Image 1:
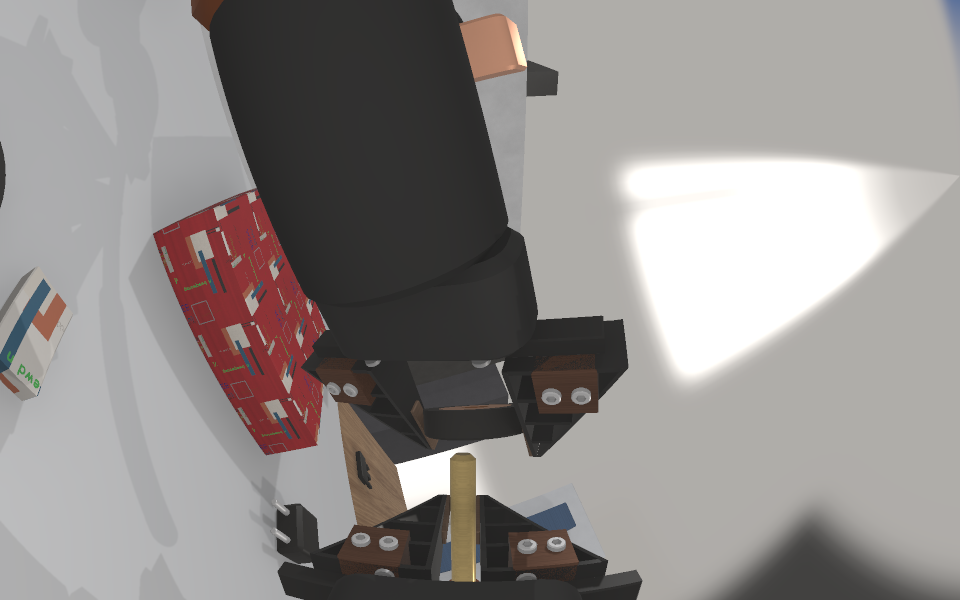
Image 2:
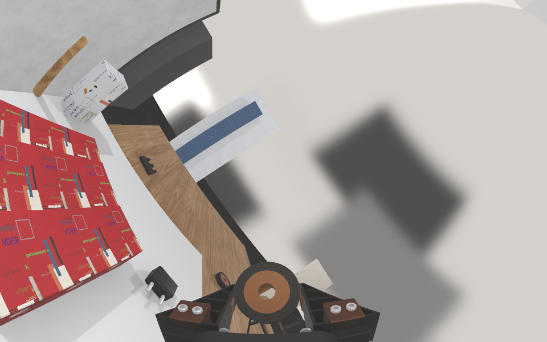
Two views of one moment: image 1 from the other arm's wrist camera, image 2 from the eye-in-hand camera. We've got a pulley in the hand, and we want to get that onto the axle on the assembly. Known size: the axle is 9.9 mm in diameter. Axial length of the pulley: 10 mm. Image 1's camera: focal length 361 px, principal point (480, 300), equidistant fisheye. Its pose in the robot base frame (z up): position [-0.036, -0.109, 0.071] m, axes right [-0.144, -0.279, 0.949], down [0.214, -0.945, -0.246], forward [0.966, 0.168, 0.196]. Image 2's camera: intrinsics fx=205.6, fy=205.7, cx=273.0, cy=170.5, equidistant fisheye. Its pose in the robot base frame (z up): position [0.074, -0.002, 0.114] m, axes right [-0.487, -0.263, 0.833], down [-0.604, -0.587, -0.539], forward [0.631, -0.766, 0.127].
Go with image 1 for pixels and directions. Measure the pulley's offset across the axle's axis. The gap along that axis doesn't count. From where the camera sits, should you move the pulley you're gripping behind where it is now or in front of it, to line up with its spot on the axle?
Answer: In front

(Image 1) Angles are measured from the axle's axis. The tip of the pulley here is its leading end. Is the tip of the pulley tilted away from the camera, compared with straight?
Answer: No

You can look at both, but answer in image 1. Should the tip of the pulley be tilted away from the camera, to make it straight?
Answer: Yes

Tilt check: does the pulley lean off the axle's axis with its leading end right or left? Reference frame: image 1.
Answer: right

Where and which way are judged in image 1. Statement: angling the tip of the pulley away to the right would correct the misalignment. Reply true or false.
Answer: false
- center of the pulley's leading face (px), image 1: (476, 433)
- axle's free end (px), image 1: (463, 453)
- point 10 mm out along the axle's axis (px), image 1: (463, 428)
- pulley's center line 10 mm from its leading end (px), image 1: (475, 407)
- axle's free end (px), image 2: (262, 301)
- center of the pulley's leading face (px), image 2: (268, 294)
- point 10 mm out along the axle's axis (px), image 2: (261, 299)
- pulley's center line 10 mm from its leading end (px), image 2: (266, 291)
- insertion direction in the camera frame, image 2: [0.02, 0.72, 0.70]
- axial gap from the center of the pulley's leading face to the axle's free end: 0.008 m
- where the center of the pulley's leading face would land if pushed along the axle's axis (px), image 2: (268, 296)
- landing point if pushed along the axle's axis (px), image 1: (476, 452)

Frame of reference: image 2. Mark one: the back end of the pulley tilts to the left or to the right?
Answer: left
